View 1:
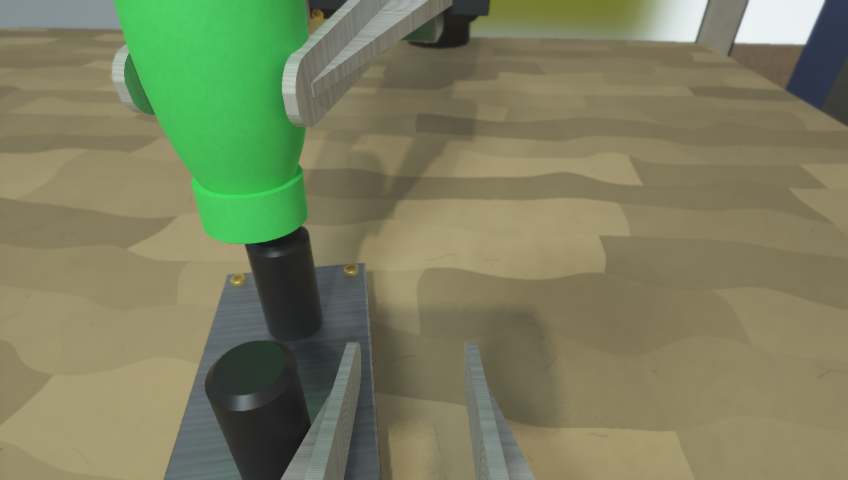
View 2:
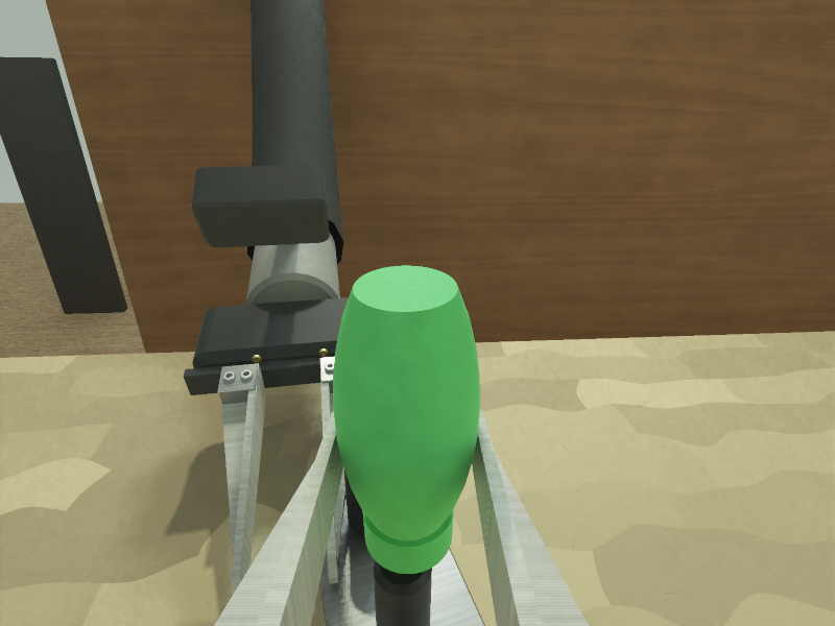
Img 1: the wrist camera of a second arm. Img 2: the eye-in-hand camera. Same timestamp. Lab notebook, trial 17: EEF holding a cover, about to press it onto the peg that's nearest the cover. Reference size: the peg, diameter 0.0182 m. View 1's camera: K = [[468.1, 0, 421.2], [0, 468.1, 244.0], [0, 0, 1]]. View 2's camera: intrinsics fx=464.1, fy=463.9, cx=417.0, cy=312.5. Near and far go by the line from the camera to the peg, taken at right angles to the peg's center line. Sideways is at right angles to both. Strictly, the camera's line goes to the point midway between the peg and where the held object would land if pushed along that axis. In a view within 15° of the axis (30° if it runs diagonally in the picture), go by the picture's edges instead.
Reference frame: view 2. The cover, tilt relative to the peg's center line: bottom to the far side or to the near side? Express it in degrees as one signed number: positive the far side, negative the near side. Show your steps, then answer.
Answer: Bottom at (408, 532)
50 mm back along its center line: (406, 408)
If it were straight, that would be at (408, 401)
The difference has a component of 7.1 px to the near side
At about 2.33 px/mm, that's 7.1 / 2.33 = 3.0 mm
Its tail end leans asin(3.0 / 50) = 3° that way, so its bottom points to the far side
Answer: 3
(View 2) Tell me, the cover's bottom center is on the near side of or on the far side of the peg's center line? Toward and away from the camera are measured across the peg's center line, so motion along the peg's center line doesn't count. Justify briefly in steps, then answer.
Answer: View 2: bottom at (408, 532), peg at (402, 563)
View 1: bottom at (257, 218), peg at (276, 233)
Let g be the gap along the axis, d the offset away from view 2's camera, and s the offset to the right in view 2
s ≈ 1.9 mm
In view 2 it looks 8.5 mm out along the axis: 0.59 g + 0.81 d - 0.01 s = 8.5
In view 1 it looks 4.9 mm out along the axis: 0.85 g - 0.46 d + 0.27 s = 4.9
Solving: g = 7.8 mm, d = 4.8 mm
Answer: far side
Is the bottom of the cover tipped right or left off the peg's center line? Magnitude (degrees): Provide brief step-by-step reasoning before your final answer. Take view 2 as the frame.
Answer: Bottom at (408, 532)
50 mm back along its center line: (406, 408)
If it were straight, that would be at (408, 401)
The difference has a component of 1.9 px left
At about 3.81 px/mm, that's 1.9 / 3.81 = 0.5 mm
Its tail end leans asin(0.5 / 50) = 1° that way, so its bottom points right
Answer: right, 1°
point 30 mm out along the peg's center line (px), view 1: (254, 134)
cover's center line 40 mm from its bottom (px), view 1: (227, 63)
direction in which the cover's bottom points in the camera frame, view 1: [-0.02, 0.85, 0.53]
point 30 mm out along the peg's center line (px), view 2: (402, 492)
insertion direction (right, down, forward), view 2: [-0.01, 0.90, 0.43]
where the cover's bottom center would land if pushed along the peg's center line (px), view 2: (408, 549)
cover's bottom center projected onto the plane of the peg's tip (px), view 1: (262, 241)
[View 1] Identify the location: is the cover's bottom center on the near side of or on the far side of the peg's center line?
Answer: near side
